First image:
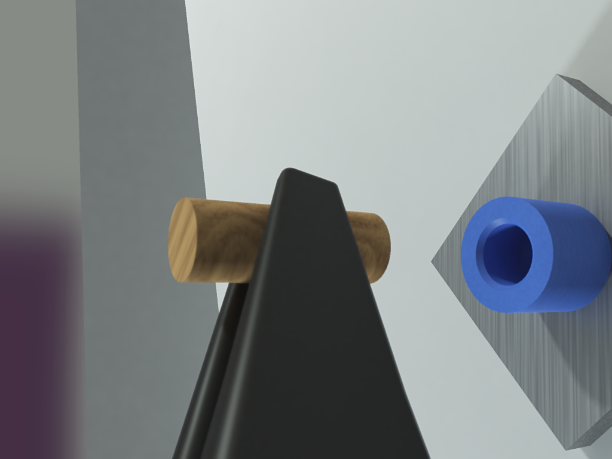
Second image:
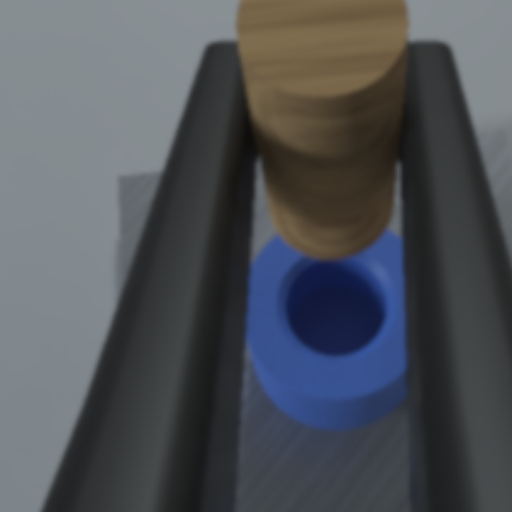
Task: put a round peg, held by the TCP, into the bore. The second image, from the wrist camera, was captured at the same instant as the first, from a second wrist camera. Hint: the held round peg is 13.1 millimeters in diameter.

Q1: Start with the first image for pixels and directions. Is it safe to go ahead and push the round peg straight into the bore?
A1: Yes. It's lined up and straight, so slide it straight in.
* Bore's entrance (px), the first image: (503, 254)
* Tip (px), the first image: (368, 248)
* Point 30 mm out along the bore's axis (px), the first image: (393, 249)
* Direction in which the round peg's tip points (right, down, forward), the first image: [0.86, 0.05, 0.51]
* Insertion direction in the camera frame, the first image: [0.86, 0.05, 0.51]
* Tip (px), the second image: (331, 199)
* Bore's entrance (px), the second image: (336, 303)
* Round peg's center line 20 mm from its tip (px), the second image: (327, 113)
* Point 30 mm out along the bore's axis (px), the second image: (332, 220)
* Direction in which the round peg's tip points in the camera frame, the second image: [-0.01, 0.46, 0.89]
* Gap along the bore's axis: 36.1 mm
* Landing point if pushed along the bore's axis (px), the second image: (336, 304)
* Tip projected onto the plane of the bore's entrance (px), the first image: (503, 254)
